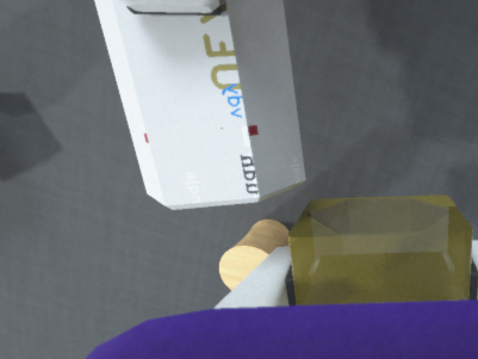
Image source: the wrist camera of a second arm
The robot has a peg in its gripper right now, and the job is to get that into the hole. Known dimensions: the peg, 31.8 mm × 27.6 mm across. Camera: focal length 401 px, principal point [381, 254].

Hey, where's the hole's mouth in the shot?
[379, 212]
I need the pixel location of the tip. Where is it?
[229, 191]
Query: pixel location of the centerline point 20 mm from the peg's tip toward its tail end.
[208, 87]
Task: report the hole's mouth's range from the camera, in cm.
9.5 cm
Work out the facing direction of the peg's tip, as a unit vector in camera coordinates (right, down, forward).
[0.06, 0.93, 0.36]
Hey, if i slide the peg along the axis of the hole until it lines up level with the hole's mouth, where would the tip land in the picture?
[235, 228]
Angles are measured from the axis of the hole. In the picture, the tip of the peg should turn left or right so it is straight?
left
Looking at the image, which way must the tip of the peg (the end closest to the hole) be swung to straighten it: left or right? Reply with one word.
left
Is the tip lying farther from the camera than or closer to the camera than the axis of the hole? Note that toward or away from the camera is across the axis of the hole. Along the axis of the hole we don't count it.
closer
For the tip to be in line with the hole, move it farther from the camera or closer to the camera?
farther
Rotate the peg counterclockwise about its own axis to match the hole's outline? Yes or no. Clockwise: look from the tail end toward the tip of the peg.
no
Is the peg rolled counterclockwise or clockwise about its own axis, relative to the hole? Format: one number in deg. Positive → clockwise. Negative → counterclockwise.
-8.3
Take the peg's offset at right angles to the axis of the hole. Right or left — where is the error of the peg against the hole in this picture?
Left
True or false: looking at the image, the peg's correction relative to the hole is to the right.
True
